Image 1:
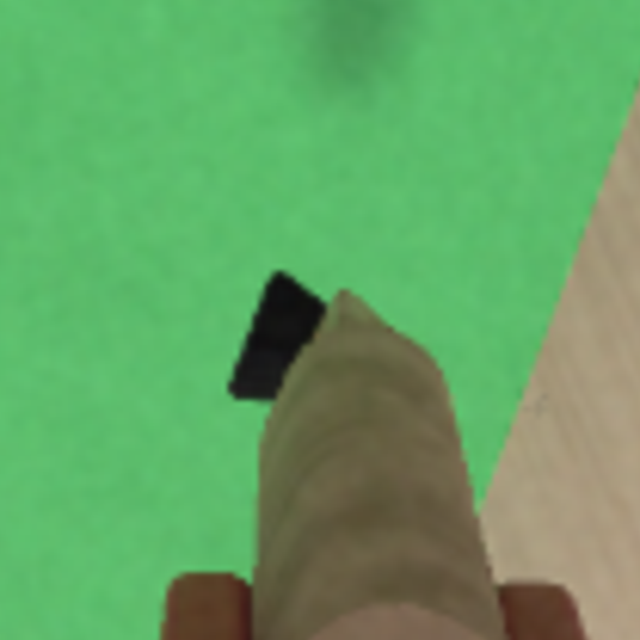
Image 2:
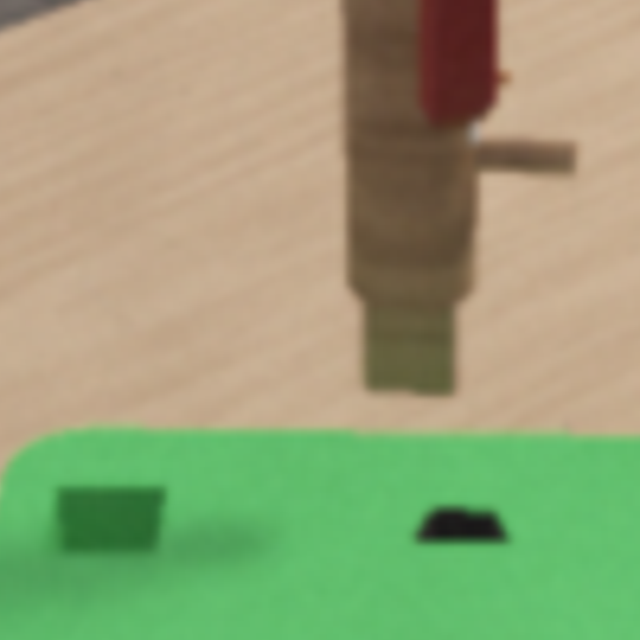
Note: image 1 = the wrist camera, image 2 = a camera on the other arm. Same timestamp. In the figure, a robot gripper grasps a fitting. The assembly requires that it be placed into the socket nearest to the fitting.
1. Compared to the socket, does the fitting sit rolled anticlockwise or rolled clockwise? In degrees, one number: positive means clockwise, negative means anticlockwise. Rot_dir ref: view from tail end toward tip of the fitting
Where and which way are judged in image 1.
4.2
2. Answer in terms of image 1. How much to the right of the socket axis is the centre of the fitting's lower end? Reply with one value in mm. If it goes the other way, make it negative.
3.9
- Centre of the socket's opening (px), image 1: [289, 346]
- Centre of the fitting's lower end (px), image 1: [349, 367]
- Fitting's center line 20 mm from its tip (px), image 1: [360, 491]
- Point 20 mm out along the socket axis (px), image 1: [288, 450]
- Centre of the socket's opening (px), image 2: [461, 525]
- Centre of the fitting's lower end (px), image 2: [413, 379]
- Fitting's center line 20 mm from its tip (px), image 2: [411, 199]
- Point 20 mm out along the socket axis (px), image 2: [461, 354]
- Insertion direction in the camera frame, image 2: [0.01, 0.84, 0.54]
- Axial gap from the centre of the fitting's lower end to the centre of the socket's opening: 15.6 mm
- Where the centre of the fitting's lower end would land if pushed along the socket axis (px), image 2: [414, 511]
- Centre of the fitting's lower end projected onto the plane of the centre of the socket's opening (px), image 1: [342, 295]
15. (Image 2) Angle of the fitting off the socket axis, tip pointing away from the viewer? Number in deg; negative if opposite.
0.0
